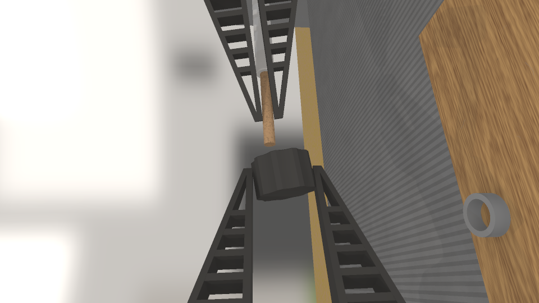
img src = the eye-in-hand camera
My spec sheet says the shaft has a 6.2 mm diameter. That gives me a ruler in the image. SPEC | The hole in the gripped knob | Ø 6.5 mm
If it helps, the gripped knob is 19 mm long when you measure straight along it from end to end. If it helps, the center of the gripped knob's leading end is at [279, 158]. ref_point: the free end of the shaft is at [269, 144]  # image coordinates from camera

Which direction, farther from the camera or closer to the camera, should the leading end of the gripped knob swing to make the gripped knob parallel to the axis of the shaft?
Farther
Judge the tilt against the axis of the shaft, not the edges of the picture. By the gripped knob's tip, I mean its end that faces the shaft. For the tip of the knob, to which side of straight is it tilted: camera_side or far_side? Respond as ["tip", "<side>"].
["tip", "camera_side"]
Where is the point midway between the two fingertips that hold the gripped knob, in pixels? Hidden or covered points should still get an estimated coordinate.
[282, 170]
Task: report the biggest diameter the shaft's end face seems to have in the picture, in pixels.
11 px
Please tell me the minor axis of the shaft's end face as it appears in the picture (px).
4 px
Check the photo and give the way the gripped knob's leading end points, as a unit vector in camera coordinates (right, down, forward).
[-0.17, -0.94, 0.31]
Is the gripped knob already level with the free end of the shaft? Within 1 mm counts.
No
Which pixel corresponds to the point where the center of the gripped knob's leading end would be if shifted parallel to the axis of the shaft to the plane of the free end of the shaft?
[278, 143]
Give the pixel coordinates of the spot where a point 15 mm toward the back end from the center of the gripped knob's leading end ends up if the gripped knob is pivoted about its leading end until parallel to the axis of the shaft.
[282, 186]
